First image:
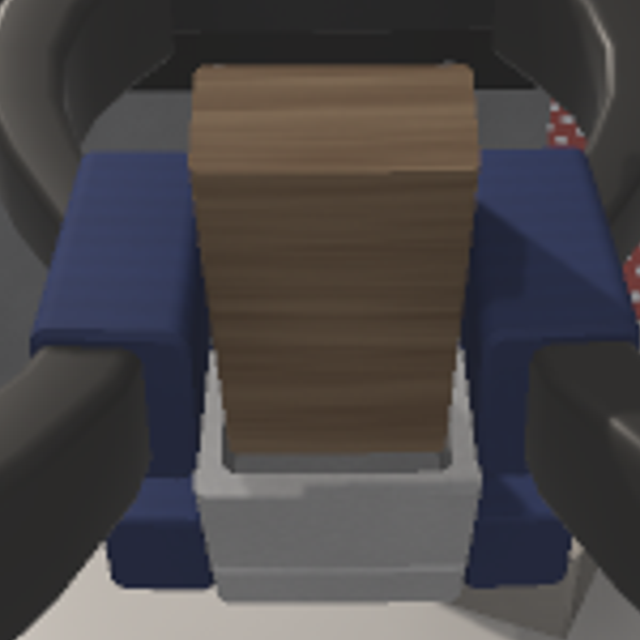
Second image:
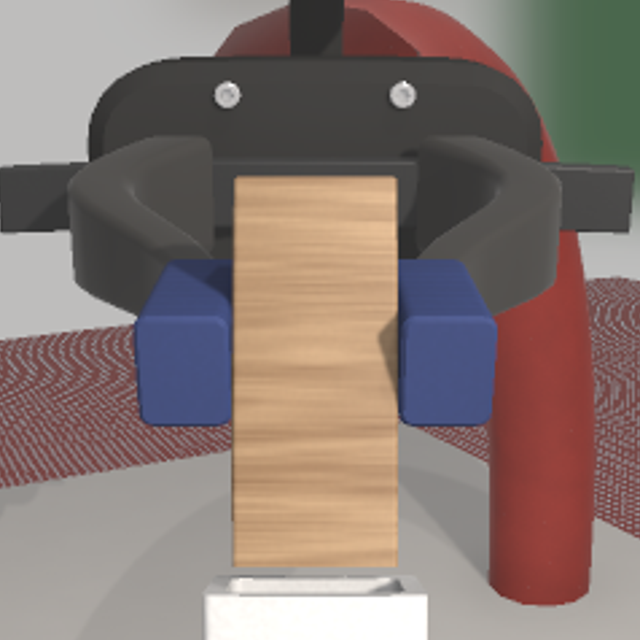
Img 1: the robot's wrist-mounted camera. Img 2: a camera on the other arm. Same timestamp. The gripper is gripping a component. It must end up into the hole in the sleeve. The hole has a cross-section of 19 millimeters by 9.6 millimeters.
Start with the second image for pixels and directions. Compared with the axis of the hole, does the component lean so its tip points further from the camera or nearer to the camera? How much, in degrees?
0°

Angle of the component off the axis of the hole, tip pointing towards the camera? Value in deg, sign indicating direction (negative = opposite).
0

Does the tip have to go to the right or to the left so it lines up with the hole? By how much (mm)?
0.0 mm
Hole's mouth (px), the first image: (337, 422)
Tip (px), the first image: (336, 409)
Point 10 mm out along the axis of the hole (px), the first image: (336, 369)
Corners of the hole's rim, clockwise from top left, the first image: (224, 373), (448, 371), (454, 471), (221, 473)
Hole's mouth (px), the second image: (315, 585)
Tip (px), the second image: (315, 562)
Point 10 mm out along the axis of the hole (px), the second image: (315, 494)
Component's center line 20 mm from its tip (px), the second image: (315, 377)
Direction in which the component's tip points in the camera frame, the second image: [0.00, 1.00, -0.02]
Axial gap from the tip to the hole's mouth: 2.6 mm
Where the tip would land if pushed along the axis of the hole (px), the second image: (315, 585)
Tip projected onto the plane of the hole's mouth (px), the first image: (337, 422)
